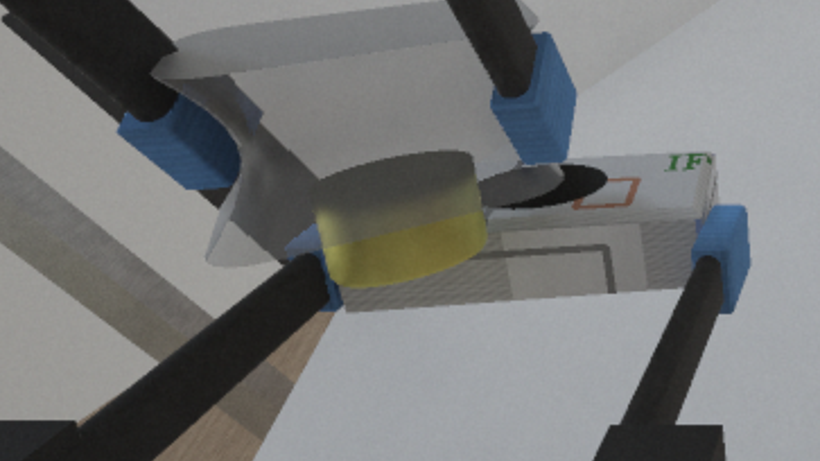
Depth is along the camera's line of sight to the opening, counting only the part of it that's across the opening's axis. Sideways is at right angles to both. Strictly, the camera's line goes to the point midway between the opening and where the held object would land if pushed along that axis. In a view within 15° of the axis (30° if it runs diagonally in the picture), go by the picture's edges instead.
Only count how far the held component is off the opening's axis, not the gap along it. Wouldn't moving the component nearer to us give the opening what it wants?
No
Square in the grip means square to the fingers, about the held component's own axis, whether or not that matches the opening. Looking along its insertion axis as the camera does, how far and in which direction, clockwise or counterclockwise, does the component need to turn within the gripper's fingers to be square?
It needs to turn 25° clockwise in the fingers.
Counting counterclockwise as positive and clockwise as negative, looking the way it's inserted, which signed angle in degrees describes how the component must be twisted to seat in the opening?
-25°
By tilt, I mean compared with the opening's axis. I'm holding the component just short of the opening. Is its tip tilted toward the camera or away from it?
Toward the camera.
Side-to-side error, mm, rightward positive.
-21.4 mm
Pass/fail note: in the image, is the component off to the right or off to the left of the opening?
Off to the left
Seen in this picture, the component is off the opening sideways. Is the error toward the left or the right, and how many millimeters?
Toward the left, 21.4 mm
